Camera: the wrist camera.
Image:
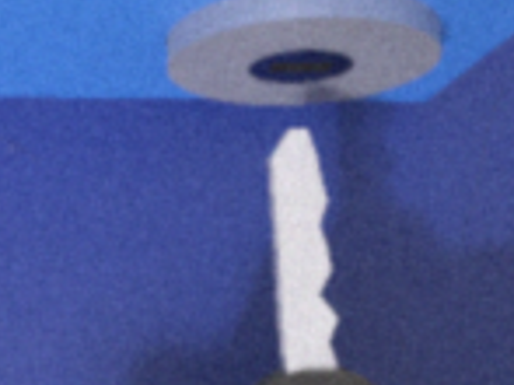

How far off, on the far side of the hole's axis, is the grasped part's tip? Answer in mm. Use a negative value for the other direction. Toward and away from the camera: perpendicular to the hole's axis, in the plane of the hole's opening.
0.4

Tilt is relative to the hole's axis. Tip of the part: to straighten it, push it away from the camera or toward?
Away

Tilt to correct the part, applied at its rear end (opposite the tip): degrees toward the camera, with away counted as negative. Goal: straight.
9°

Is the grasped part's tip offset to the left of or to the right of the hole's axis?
Left

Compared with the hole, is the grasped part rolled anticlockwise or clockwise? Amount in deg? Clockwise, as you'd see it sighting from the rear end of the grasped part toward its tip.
Can't tell exactly from this view: probably between 26° clockwise and 3° anticlockwise. I'd look again from closer, or from another side.

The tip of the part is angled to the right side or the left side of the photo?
It is angled to the left side.

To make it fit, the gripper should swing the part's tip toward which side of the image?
Right
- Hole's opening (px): [300, 67]
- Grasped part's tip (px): [295, 131]
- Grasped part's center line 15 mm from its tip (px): [304, 257]
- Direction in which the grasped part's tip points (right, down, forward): [-0.06, -1.00, 0.05]
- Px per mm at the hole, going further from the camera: 2.7
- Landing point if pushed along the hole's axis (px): [293, 68]
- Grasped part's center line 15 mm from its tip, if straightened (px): [300, 257]
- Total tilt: 9°
